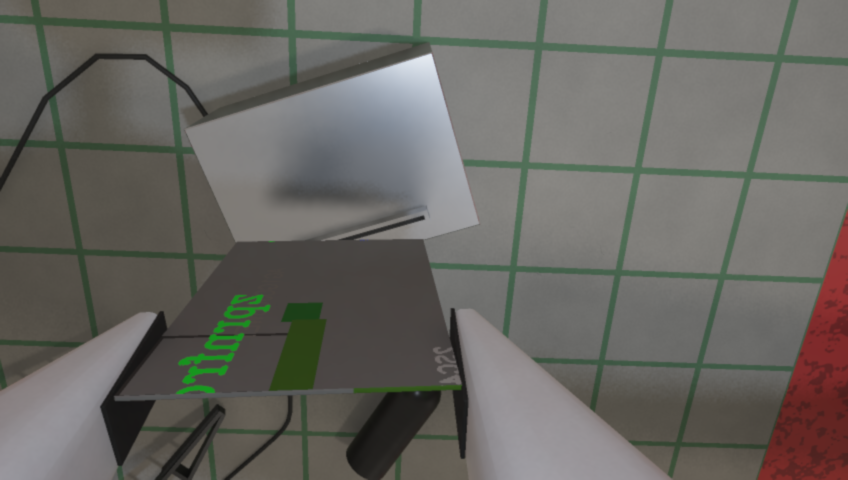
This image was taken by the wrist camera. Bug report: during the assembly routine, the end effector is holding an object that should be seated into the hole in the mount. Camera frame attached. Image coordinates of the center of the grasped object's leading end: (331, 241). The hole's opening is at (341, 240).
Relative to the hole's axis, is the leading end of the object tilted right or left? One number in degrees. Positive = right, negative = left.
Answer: -1
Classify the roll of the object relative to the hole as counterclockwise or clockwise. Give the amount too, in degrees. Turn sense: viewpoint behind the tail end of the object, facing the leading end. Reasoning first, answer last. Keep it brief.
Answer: Across its leading end, its midline runs from (242, 242) to (418, 240)
Matched to the hole, that would run from (248, 267) to (414, 215)
So it's rolled about 17° clockwise
Answer: Clockwise, 17 degrees
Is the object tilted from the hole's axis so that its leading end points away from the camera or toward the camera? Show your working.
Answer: Leading end at (331, 241)
50 mm back along its center line: (314, 306)
If it were straight, that would be at (302, 329)
The difference has a component of 24.7 px toward the camera
At about 4.03 px/mm, that's 24.7 / 4.03 = 6.1 mm
Its tail end leans asin(6.1 / 50) = 7° that way, so its leading end points away from the camera
Answer: Away
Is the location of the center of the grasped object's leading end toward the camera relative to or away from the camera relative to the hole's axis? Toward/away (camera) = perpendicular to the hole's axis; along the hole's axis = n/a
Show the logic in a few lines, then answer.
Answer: Leading end at (331, 241), hole at (341, 240)
Gap along the axis ≈ 12.8 mm
Pushed straight in, it lands at (336, 225)
Its miss has a component of 12.8 px toward the camera
Scale that way ≈ 2.93 px/mm
Offset = 12.8 / 2.93 = 4.4 mm
Answer: Toward
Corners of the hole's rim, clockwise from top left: (262, 261), (421, 215), (422, 220), (264, 265)
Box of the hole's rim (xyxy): [262, 215, 422, 265]
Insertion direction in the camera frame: [-0.02, -0.38, 0.92]
